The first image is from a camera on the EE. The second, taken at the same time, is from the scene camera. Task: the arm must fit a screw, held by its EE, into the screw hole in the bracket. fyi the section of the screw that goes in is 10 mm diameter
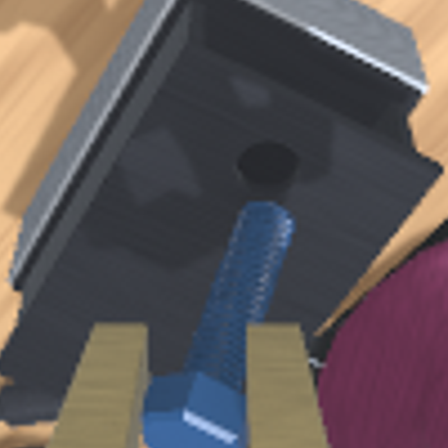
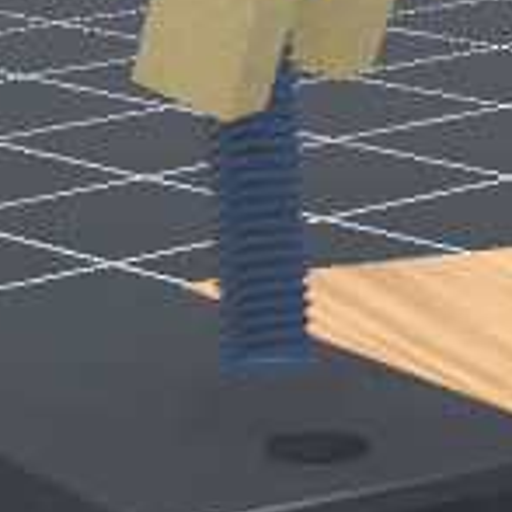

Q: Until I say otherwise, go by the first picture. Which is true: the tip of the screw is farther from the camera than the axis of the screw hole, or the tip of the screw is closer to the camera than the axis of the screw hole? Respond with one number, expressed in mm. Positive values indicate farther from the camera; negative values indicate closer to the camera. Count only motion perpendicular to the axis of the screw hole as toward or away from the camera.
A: 6
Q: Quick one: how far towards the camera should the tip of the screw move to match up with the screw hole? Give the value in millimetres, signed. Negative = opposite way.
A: 6
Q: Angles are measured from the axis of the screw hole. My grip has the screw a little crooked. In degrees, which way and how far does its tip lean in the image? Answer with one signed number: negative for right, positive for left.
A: -16.6°
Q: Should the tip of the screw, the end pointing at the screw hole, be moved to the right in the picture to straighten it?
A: No
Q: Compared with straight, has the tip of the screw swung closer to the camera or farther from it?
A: closer
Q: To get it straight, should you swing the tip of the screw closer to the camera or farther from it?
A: farther
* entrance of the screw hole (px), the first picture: (268, 168)
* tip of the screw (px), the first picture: (267, 218)
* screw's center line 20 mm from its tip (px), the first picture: (236, 307)
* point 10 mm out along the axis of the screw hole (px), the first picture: (269, 201)
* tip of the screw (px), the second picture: (267, 369)
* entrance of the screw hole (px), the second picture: (316, 447)
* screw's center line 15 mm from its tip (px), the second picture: (257, 220)
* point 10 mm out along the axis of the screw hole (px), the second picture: (317, 350)
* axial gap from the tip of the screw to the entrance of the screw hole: 7 mm
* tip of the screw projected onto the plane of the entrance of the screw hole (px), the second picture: (267, 439)
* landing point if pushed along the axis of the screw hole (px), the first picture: (266, 194)
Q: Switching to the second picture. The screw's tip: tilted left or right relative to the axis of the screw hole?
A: right
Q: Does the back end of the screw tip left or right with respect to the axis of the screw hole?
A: left
